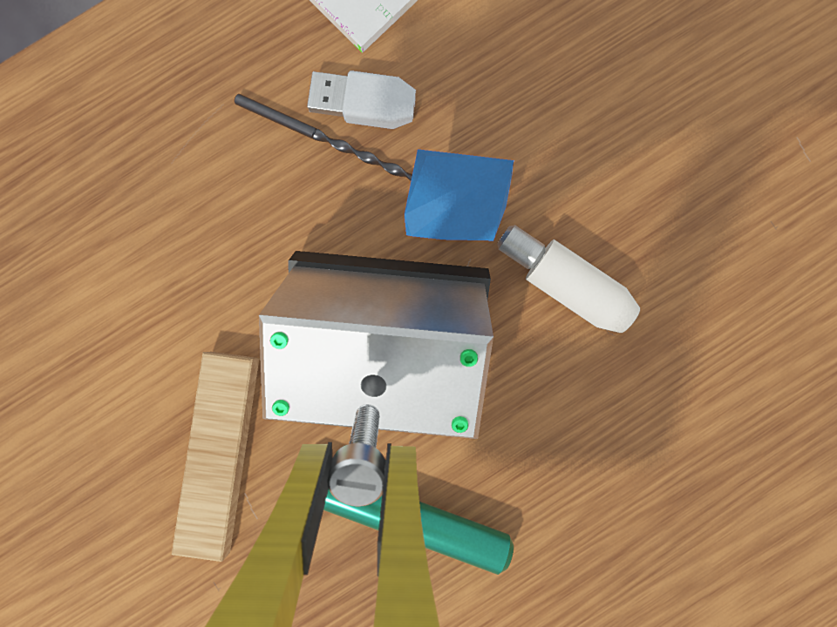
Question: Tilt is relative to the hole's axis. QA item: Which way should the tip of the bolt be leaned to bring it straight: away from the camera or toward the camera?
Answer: The tip should be leaned 3° toward the camera.
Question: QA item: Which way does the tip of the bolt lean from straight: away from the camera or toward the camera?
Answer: The tip leans 3° away from the camera.
